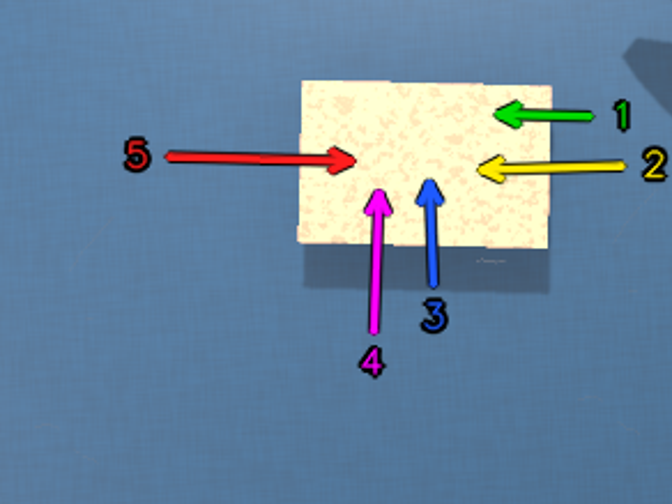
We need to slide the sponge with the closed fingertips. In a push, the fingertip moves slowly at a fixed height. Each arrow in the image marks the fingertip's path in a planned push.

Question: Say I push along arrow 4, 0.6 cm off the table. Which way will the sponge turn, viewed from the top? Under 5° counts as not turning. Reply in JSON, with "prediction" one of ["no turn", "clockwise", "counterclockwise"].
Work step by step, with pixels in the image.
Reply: The push goes from (373, 331) to (379, 193).
In the image, it goes mostly up.
The center of mass is at (425, 162).
The push's line passes left of the center of mass.
Pushing up, left of the center of mass, turns it clockwise.
Answer: {"prediction": "clockwise"}
